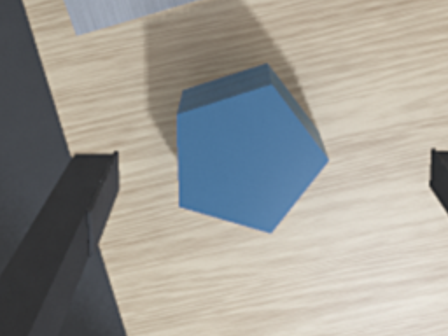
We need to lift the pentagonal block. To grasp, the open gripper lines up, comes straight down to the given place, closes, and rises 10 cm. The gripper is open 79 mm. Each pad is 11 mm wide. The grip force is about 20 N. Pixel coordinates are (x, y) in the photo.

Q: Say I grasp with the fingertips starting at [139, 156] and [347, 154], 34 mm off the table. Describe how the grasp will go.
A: The fingers miss it, and close on air.
